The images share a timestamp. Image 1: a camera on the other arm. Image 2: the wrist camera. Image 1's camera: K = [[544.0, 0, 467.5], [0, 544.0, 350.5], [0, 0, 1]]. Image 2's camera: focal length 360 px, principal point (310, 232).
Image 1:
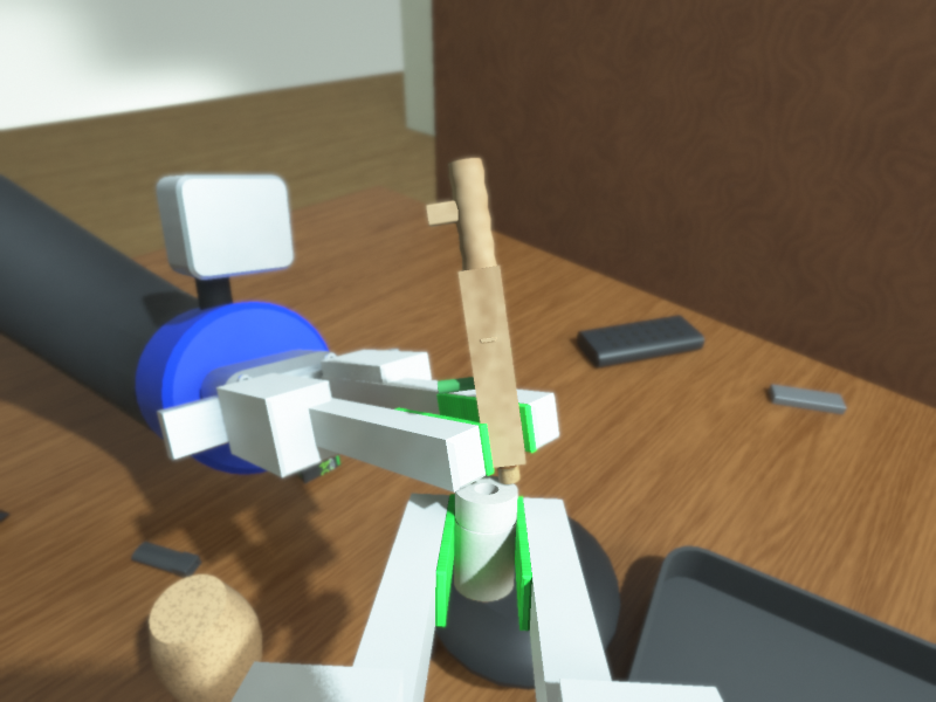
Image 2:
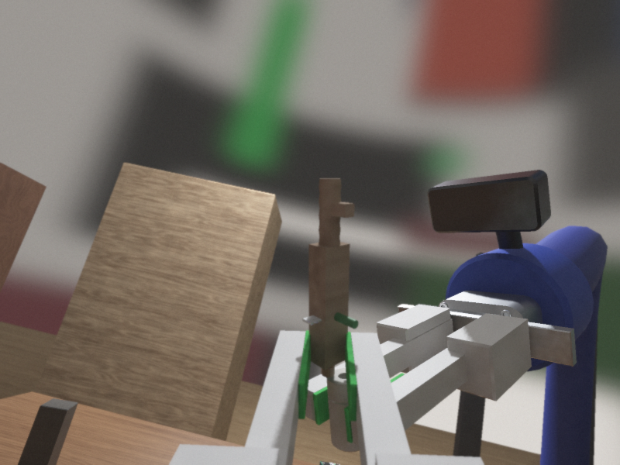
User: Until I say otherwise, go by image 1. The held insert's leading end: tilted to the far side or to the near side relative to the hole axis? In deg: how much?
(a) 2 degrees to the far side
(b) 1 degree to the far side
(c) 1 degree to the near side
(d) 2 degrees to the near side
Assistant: d
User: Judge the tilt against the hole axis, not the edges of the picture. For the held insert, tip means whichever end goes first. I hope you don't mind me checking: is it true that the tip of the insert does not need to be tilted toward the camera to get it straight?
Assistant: Yes
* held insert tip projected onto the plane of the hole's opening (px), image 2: (328, 375)
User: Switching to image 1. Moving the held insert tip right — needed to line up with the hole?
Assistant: no
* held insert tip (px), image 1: (509, 479)
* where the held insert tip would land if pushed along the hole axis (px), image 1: (509, 482)
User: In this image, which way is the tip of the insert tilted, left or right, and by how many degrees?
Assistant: Right, 10 degrees
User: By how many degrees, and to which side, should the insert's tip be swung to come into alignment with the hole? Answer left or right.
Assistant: 10 degrees, left
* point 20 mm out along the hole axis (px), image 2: (341, 321)
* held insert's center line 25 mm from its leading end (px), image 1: (494, 375)
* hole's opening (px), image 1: (486, 488)
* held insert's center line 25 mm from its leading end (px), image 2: (328, 309)
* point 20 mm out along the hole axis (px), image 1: (489, 403)
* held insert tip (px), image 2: (327, 373)
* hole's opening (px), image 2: (345, 375)
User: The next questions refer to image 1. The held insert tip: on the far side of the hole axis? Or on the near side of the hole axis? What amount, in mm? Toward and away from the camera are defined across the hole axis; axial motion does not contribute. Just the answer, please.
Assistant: far side, 4 mm
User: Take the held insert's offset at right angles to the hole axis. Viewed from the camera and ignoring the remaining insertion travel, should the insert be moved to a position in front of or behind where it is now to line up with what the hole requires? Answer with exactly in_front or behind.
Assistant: in_front
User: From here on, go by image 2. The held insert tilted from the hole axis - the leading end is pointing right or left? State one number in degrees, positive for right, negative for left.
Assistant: -5
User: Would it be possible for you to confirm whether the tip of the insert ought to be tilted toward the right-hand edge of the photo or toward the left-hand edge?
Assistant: It ought to be tilted toward the right-hand edge.
